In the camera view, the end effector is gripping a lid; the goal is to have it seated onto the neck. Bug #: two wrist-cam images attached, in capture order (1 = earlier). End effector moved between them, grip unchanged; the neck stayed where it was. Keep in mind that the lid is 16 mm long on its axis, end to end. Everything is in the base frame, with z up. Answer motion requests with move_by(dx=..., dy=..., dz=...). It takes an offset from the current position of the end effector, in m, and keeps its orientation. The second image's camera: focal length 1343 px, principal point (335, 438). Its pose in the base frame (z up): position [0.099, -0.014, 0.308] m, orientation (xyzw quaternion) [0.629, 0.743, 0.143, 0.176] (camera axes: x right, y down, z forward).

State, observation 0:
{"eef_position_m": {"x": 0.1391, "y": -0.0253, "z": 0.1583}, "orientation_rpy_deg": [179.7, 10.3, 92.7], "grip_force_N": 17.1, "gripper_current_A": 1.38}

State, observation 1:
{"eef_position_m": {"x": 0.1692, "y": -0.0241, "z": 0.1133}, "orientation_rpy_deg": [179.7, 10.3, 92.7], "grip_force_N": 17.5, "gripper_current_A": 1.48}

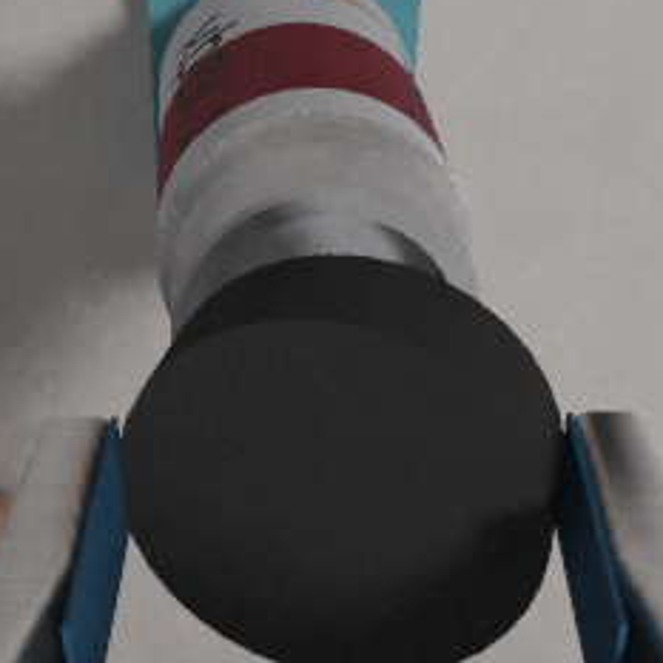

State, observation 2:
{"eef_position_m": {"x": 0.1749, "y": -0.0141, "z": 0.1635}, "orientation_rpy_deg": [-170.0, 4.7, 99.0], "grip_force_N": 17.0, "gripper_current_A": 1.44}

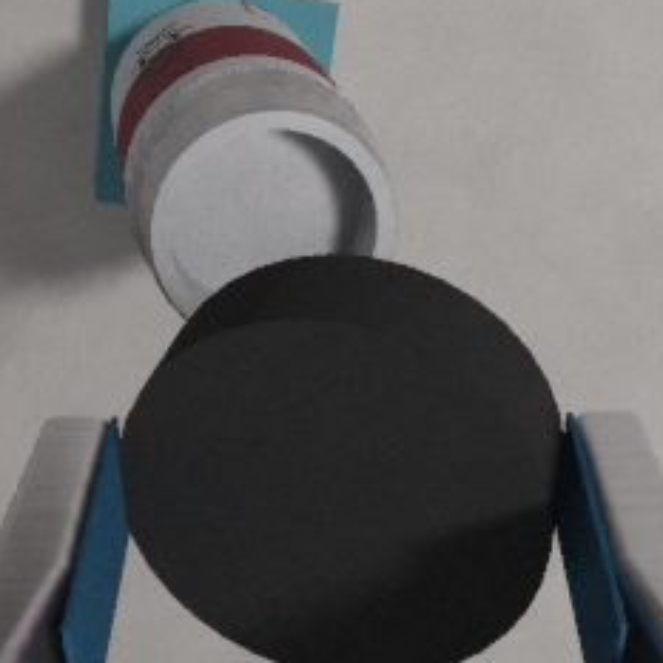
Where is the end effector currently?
{"x": 0.1749, "y": -0.0141, "z": 0.1635}
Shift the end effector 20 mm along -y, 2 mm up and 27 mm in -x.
move_by(dx=-0.0270, dy=-0.0200, dz=0.0020)
